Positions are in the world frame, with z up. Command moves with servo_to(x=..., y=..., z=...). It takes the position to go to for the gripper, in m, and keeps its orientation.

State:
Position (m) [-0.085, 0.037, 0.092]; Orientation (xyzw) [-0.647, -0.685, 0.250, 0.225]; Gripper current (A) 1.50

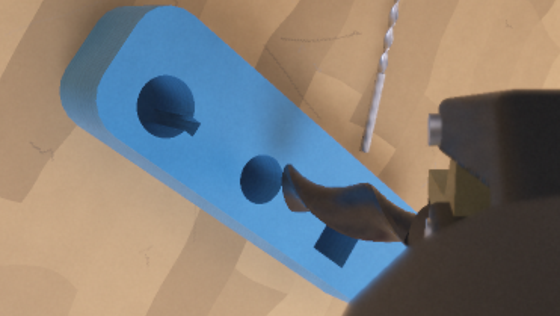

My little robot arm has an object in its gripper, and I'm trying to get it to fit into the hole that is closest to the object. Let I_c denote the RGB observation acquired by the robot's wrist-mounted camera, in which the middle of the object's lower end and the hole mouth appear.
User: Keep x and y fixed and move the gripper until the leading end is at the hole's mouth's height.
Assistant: servo_to(x=-0.085, y=0.037, z=0.078)
